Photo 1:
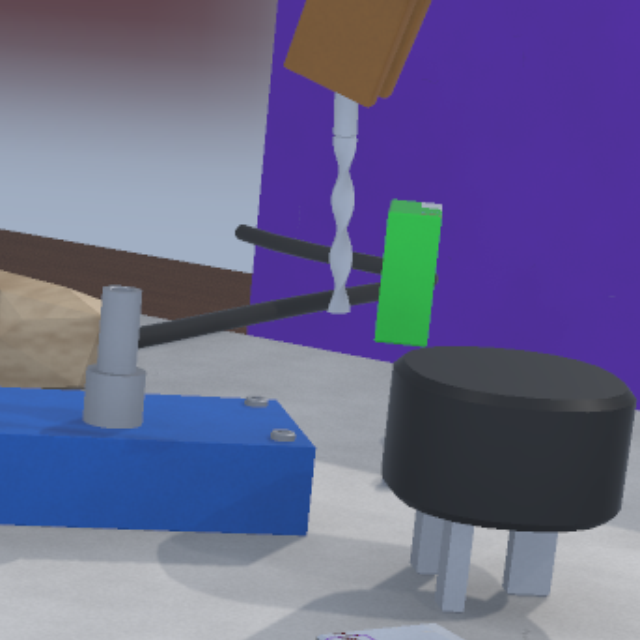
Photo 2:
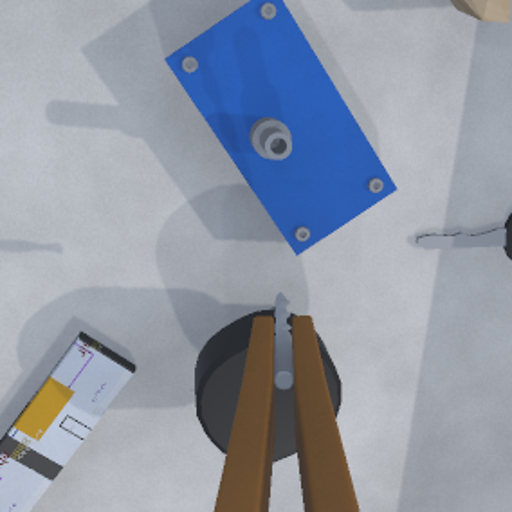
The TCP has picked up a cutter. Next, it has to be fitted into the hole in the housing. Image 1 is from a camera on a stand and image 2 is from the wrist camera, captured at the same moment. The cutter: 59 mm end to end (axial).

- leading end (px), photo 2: (282,298)

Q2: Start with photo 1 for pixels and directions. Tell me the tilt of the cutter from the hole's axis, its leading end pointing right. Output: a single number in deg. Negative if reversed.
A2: 4

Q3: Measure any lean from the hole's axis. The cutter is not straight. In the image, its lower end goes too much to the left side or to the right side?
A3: right
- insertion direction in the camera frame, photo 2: [-0.12, -0.25, 0.96]

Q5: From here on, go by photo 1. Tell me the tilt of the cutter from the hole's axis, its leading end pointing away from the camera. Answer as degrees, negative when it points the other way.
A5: 6
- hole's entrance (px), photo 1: (122,289)
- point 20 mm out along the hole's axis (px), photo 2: (288,155)
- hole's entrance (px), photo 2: (278,146)
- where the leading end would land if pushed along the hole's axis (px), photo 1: (337,323)
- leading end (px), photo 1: (338,311)
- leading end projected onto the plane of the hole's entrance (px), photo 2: (281,296)

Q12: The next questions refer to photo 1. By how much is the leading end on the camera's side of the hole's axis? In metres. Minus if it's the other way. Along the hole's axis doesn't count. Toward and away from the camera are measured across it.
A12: 0.016

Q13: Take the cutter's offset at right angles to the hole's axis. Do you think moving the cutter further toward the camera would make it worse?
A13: Yes
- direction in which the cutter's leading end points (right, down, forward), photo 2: [0.01, -0.23, 0.97]
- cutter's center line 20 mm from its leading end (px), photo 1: (342,205)

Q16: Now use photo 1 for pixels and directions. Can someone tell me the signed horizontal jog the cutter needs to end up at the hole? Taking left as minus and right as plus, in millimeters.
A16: -41 mm

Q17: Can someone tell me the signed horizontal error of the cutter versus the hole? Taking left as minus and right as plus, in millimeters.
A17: +41 mm
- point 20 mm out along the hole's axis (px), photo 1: (130,185)
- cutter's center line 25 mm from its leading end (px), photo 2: (283,327)

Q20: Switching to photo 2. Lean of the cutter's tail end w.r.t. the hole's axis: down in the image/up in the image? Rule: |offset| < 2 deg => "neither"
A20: neither

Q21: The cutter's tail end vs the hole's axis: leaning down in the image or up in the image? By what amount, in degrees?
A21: 1 deg up
